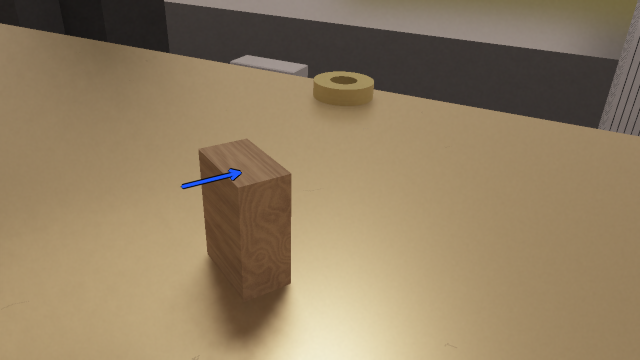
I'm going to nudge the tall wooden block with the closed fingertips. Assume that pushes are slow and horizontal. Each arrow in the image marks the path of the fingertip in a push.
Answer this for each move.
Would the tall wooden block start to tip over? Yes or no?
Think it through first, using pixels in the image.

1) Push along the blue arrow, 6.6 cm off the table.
Center of mass: [245, 217]
Path: [183, 186] to [239, 172]
The push is 6.6 cm up, and the edge of the base is 1.5 cm past the center of mass.
Tipping takes table friction over about 0.2, and most tables have more.
Answer: Yes
